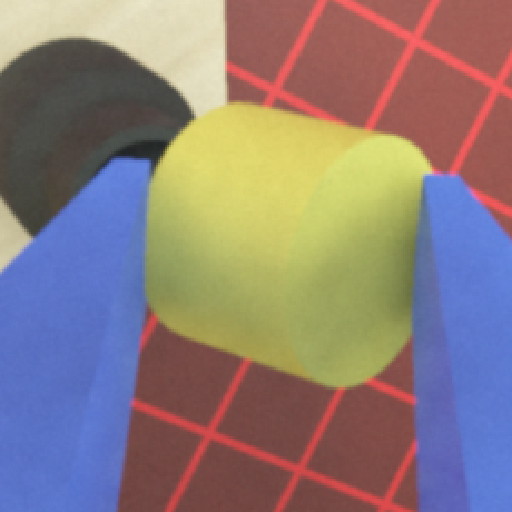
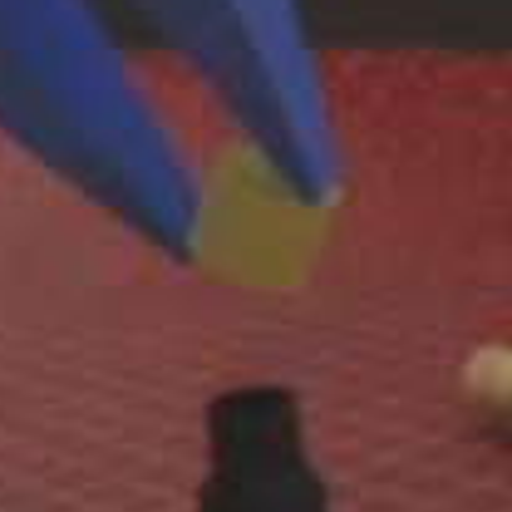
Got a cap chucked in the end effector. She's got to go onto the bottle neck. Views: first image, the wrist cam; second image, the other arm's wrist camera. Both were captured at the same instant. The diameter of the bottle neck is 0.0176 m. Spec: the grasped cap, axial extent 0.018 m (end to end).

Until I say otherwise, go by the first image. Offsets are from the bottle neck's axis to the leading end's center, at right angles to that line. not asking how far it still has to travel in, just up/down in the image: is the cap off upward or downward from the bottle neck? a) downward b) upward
b
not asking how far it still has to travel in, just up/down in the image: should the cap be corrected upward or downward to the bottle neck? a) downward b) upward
a
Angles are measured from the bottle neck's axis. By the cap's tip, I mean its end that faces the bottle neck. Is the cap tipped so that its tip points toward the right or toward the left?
Its tip points toward the left.
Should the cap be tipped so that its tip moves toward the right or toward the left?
Its tip should move toward the right.
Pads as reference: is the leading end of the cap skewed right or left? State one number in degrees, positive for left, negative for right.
50
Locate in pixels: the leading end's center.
(221, 219)
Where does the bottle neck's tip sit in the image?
(148, 203)
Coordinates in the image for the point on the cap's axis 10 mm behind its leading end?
(300, 241)
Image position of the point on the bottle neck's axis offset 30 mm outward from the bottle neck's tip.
(234, 285)
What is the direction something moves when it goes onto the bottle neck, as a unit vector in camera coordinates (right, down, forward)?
[-0.40, -0.13, 0.91]
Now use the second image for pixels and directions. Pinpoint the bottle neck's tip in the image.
(250, 399)
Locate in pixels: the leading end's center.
(246, 261)
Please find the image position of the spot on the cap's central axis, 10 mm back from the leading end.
(264, 214)
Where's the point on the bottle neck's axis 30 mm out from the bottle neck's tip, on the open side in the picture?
(231, 241)
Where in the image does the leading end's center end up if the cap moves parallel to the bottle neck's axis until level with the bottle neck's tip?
(261, 390)
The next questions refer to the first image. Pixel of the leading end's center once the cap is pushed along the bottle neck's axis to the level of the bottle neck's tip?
(151, 159)
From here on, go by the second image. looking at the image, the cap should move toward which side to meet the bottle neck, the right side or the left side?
the left side
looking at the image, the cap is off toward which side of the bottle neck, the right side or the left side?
the right side
